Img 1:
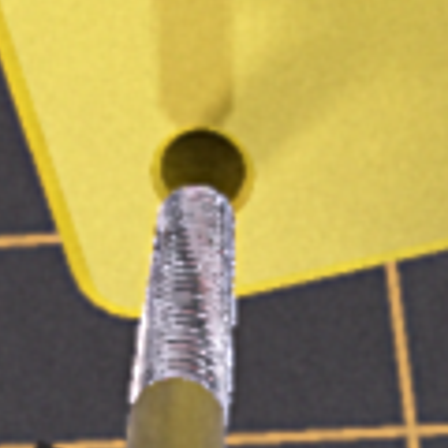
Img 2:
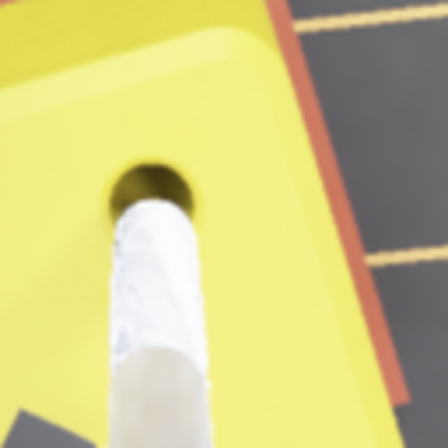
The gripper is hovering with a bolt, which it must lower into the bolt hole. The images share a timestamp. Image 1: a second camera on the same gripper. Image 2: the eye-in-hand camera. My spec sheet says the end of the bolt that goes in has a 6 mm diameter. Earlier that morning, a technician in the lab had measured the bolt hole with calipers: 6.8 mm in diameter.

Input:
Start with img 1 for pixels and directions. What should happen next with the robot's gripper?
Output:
It's lined up and straight, so slide it straight in.
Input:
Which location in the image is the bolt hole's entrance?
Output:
(202, 174)
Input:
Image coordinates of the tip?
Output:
(196, 221)
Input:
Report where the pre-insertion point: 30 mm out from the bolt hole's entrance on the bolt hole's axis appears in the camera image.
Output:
(179, 416)
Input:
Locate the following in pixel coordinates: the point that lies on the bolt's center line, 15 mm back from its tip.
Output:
(185, 340)
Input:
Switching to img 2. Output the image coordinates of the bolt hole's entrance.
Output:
(151, 209)
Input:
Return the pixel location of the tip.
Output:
(154, 240)
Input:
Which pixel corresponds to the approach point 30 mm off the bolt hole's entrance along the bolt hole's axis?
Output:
(156, 397)
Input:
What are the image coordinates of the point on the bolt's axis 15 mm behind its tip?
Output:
(157, 330)
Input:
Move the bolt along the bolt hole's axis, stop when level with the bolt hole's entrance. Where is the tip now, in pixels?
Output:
(153, 206)
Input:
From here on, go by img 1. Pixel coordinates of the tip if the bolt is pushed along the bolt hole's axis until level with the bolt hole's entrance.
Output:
(200, 176)
